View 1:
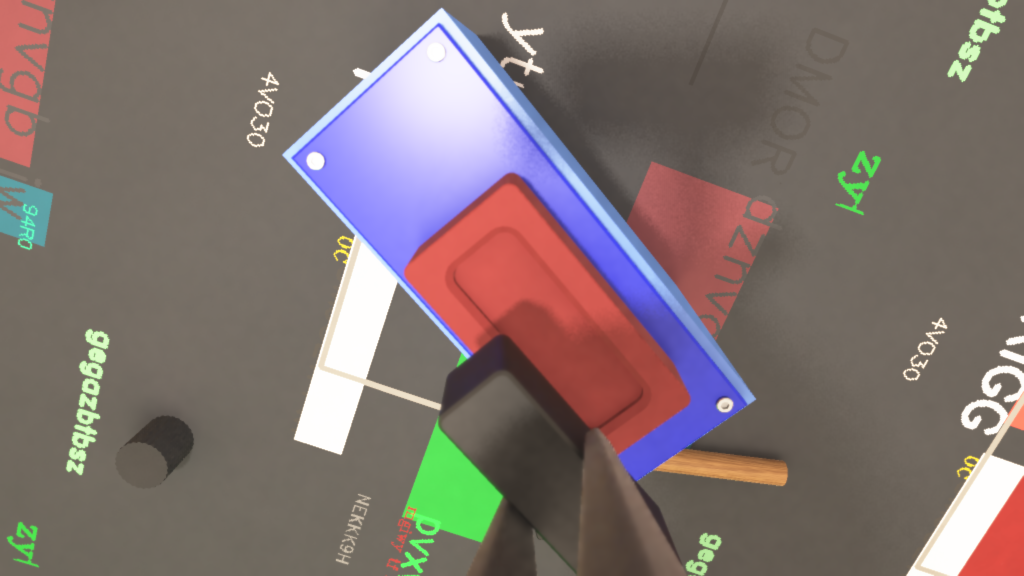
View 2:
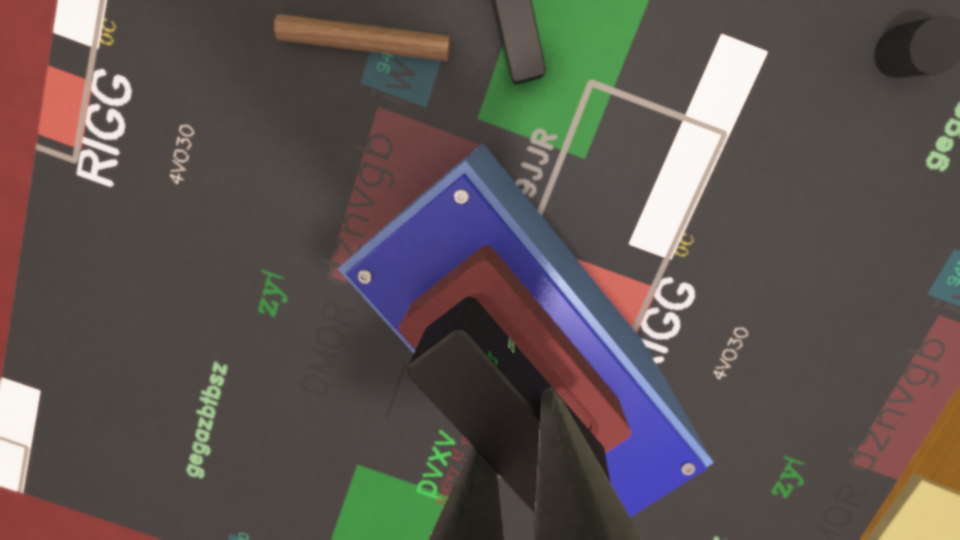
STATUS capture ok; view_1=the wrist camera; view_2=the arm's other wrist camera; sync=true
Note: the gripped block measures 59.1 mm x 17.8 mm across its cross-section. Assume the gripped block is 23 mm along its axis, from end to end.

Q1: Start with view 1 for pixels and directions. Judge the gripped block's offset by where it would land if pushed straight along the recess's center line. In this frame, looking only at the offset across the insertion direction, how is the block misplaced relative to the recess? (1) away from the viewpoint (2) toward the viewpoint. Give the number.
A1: 1
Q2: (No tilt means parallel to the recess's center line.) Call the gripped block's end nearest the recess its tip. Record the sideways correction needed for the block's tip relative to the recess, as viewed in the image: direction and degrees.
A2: Right, 2.6°
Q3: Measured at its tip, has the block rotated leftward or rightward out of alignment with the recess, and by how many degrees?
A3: Leftward, 2.6°
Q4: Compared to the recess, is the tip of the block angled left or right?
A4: Left.
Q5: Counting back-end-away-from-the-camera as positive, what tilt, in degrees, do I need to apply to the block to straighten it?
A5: 2.3 degrees
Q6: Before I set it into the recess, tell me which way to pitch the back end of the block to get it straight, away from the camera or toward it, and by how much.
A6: Away from the camera by 2.3°
